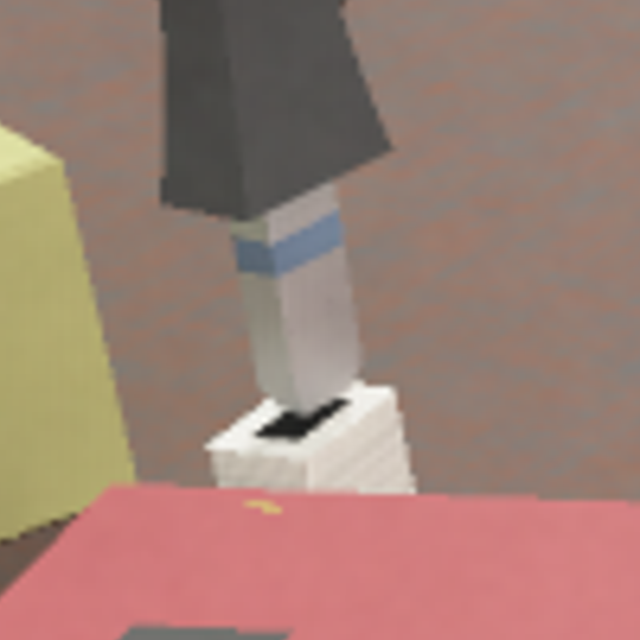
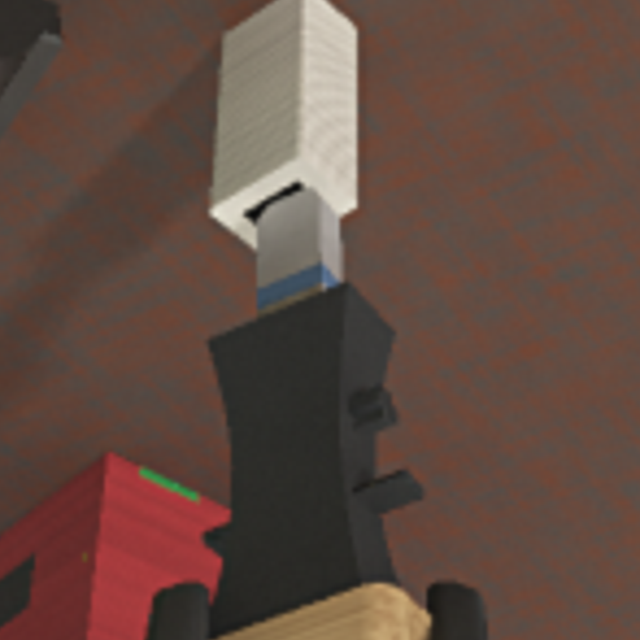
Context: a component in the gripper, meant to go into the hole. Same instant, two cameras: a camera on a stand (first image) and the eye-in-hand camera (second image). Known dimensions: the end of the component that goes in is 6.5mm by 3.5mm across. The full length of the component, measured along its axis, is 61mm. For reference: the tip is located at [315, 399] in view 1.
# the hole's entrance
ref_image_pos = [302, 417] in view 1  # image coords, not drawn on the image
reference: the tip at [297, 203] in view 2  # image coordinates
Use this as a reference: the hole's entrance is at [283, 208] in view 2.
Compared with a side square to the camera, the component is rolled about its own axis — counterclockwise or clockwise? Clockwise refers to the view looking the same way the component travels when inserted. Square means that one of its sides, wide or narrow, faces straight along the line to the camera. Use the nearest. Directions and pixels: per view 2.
counterclockwise

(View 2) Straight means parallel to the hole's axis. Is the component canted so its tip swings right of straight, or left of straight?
Left

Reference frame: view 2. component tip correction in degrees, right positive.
2

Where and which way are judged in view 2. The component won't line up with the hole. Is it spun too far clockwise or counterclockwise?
It's spun 9° too far clockwise.
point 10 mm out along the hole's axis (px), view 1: [273, 280]
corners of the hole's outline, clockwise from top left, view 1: [249, 436], [306, 393], [354, 399], [297, 442]
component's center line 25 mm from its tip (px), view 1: [255, 42]
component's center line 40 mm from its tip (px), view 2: [306, 579]
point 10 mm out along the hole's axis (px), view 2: [280, 290]
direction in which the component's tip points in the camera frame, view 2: [-0.04, -0.72, 0.70]
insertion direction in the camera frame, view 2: [0.00, -0.72, 0.69]
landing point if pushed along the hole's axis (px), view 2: [297, 199]
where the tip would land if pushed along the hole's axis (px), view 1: [316, 406]

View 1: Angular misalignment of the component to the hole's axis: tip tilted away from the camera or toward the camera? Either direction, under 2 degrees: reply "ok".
ok
